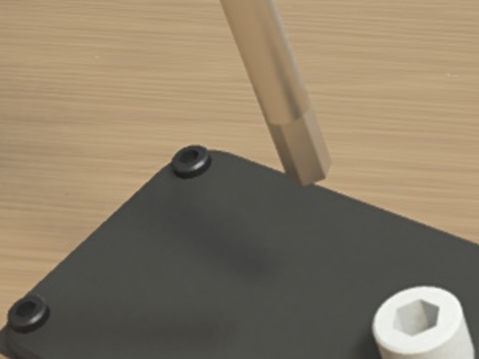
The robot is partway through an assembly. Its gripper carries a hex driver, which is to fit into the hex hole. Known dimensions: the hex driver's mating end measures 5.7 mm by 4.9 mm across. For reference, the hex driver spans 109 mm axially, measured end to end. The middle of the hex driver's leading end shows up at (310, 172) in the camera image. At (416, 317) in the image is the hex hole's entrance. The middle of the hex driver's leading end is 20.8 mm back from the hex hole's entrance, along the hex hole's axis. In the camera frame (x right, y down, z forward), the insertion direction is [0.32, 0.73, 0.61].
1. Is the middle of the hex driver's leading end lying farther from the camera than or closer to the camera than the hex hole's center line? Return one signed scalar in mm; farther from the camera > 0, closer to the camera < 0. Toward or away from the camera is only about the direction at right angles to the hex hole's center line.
7.7
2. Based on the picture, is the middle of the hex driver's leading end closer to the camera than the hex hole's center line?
No
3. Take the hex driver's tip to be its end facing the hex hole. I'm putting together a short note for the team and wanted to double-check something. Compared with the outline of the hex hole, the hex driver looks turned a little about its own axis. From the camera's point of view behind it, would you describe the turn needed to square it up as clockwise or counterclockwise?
Counterclockwise
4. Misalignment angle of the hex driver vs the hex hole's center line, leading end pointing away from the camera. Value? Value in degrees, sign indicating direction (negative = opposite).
-1
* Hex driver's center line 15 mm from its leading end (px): (274, 74)
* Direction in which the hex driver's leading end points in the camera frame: [0.32, 0.73, 0.60]
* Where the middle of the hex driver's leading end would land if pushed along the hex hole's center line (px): (353, 293)
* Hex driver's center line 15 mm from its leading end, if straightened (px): (275, 75)
